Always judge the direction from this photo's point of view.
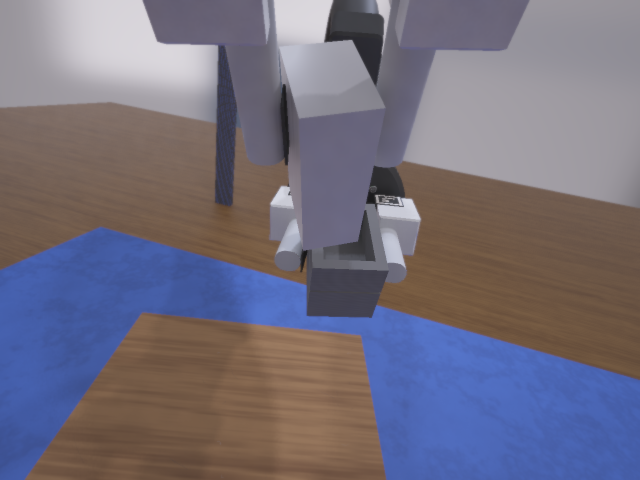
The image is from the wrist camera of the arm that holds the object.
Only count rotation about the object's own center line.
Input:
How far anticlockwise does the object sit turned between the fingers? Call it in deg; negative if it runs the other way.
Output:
+12
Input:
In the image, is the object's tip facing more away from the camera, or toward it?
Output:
away
